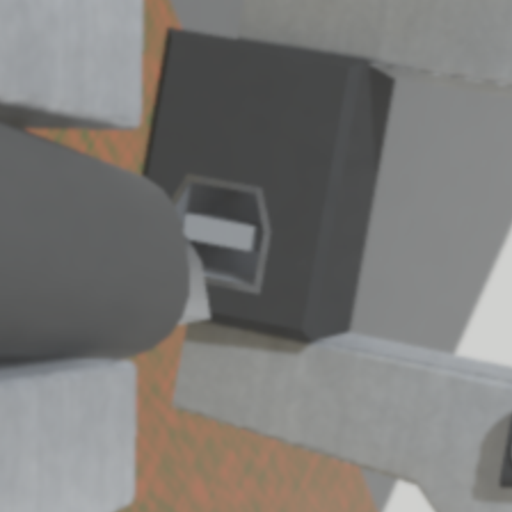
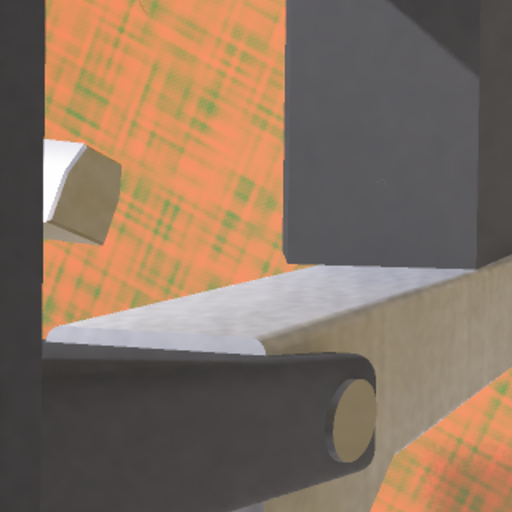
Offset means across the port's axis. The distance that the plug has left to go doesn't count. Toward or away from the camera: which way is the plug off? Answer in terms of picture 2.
Toward the camera

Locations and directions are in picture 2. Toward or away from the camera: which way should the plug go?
Away from the camera

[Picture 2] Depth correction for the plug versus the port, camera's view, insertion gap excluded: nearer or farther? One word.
farther

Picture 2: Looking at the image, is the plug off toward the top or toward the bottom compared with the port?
It's off toward the bottom of the image.

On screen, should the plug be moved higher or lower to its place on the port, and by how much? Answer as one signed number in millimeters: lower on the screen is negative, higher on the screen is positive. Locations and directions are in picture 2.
+3.7 mm

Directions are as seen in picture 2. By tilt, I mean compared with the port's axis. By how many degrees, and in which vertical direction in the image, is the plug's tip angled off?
5° down

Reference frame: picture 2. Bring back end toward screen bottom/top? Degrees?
Toward screen bottom, 5°

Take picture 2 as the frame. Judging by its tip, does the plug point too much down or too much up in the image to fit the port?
down
